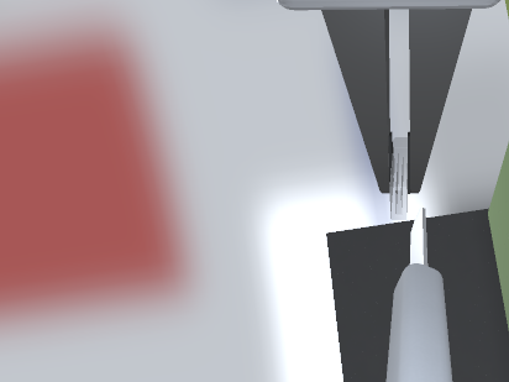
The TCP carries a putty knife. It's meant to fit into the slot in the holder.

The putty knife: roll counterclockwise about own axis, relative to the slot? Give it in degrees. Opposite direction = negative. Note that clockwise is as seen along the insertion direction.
-24
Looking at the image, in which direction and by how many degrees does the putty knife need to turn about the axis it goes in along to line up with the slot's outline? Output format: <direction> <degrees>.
counterclockwise 24
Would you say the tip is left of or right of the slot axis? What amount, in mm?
right, 8.2 mm
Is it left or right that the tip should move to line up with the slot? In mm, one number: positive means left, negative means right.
+8.2
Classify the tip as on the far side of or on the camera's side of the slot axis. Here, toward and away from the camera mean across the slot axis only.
camera's side
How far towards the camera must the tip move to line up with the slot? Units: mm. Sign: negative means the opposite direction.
-13.5
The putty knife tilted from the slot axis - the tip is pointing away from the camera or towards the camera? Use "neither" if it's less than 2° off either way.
away
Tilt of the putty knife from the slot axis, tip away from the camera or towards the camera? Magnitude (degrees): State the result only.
away, 13°
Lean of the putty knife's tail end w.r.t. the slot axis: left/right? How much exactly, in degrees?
0°
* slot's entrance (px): x=398, y=203
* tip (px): x=418, y=214
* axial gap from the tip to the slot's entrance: 31.3 mm
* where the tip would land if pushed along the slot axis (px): x=418, y=176
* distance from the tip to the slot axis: 15.8 mm
